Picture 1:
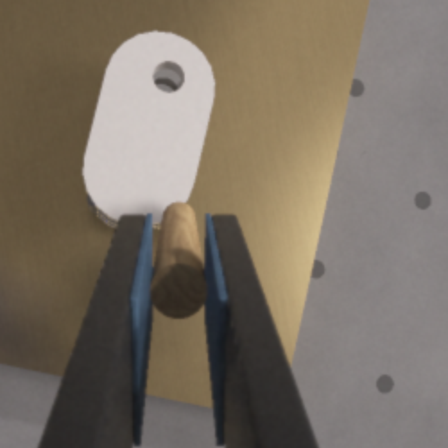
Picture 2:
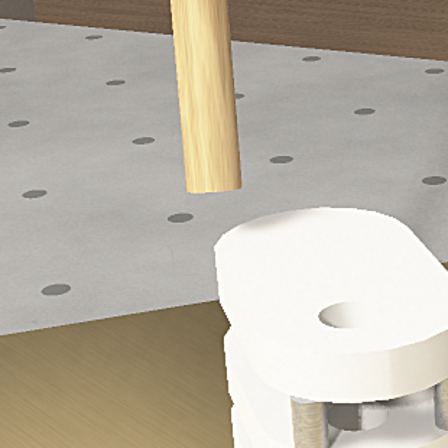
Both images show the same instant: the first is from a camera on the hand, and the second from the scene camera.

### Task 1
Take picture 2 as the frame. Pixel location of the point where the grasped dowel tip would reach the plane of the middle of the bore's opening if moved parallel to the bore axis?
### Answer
(218, 230)
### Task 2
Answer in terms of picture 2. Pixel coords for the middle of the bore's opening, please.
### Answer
(350, 314)
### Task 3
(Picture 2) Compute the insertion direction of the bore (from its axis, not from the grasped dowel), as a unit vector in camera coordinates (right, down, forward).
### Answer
[0.04, 0.92, 0.39]
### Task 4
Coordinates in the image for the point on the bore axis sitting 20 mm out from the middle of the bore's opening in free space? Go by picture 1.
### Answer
(176, 54)
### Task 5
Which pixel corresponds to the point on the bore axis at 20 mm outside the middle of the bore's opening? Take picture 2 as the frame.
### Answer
(342, 182)
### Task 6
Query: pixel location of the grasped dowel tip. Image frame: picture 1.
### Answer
(178, 217)
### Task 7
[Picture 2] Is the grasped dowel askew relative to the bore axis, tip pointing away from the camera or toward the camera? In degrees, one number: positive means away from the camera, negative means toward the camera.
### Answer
-15
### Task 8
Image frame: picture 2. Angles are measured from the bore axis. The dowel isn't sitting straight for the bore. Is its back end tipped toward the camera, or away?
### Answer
Away
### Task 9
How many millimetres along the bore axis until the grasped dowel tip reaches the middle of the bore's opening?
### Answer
7 mm
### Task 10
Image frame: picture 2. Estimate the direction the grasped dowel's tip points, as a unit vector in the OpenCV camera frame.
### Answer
[0.06, 0.99, 0.15]
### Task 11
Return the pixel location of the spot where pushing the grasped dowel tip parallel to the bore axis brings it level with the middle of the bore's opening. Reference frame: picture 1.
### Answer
(175, 219)
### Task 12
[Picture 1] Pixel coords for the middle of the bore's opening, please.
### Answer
(168, 76)
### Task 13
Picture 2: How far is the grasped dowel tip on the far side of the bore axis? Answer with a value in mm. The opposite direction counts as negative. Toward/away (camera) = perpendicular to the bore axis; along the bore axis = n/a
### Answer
37
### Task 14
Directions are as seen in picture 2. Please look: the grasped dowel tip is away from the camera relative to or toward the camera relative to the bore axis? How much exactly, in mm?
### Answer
Away, 37 mm
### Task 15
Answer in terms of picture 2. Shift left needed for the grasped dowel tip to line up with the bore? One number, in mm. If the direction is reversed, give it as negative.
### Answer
-19
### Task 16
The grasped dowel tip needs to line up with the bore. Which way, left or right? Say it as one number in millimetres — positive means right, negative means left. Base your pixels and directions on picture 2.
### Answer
19
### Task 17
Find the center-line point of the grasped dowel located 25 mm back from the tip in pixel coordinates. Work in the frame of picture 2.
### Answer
(201, 34)
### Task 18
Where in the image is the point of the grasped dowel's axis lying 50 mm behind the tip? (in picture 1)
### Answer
(178, 254)
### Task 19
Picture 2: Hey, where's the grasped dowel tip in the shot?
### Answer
(214, 189)
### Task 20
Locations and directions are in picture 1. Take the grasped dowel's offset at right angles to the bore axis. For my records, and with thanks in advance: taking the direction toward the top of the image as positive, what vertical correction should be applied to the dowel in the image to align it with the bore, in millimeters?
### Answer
+42 mm
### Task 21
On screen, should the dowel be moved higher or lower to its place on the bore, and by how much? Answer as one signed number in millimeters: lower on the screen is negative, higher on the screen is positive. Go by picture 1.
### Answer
+42 mm
